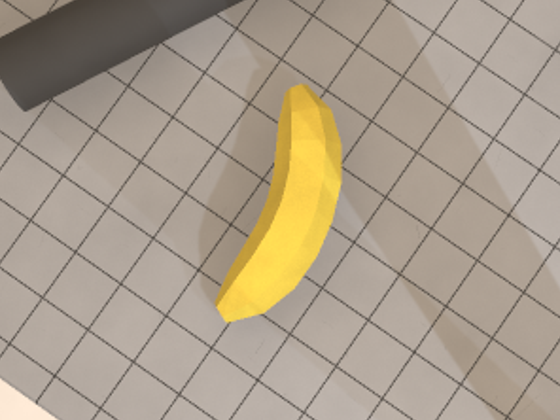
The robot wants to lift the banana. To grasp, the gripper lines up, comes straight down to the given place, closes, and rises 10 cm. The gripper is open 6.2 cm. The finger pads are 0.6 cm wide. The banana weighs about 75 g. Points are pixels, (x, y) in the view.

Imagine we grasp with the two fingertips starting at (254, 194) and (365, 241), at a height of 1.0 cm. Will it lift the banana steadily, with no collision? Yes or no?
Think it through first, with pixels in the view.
Way in: clear.
The fingers overlap it by 2.1 cm from their tips.
Width at the pads: 3.4 cm
Once gripped, the pads press on it about 5° from head-on.
Weight: about 75 g
Center of mass: (290, 207), 0.5 cm horizontally from the middle of where it's gripped
The pads can hold that.
Answer: Yes
